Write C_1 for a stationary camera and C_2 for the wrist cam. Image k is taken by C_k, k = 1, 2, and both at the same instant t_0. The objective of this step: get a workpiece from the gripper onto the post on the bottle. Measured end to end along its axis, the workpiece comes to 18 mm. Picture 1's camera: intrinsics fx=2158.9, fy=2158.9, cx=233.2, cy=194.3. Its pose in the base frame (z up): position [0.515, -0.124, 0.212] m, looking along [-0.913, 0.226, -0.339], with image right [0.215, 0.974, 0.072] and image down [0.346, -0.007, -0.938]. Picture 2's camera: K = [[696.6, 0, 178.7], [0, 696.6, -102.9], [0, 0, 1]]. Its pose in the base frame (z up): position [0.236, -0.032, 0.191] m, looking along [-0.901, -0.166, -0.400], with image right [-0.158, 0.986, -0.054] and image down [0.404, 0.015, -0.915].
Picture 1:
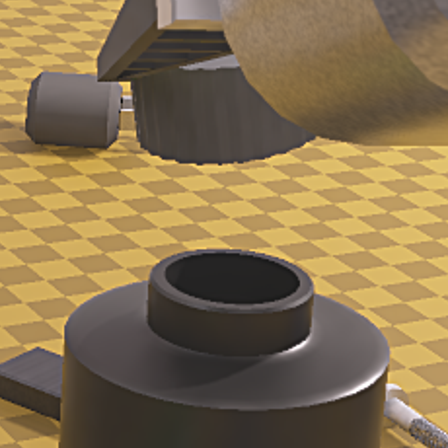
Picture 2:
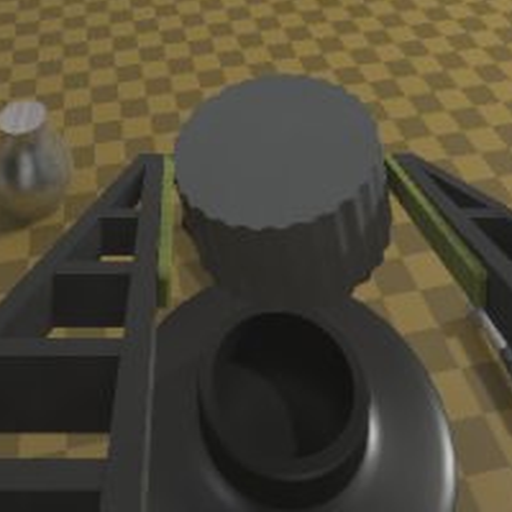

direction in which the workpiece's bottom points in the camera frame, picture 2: [0.23, 0.90, 0.38]
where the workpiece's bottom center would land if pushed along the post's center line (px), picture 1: (223, 252)
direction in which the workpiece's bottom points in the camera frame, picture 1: [0.10, 0.92, 0.39]
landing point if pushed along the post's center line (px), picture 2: (288, 312)

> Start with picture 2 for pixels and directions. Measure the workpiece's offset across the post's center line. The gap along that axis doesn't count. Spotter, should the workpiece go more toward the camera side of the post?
Yes
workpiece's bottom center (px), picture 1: (232, 128)
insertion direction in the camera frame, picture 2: [0.05, 0.91, 0.40]

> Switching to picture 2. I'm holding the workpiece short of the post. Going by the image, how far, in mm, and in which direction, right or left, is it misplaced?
1.1 mm, right

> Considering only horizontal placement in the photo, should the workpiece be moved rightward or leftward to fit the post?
It should be moved leftward.

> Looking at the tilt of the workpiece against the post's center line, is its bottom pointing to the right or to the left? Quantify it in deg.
10 degrees right

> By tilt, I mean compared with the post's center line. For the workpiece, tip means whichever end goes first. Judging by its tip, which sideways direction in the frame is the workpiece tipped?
Right
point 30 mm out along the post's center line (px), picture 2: (283, 259)
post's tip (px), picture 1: (232, 277)
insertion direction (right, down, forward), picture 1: [-0.07, 0.94, 0.34]
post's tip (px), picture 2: (282, 378)
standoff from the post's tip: 24.9 mm
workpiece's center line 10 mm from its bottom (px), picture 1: (227, 78)
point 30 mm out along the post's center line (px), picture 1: (244, 123)
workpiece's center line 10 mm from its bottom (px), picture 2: (280, 177)
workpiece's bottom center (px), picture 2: (290, 218)

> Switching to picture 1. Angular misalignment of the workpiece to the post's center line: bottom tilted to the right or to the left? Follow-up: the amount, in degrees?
10 degrees right

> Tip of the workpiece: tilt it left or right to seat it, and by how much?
Left by 10°
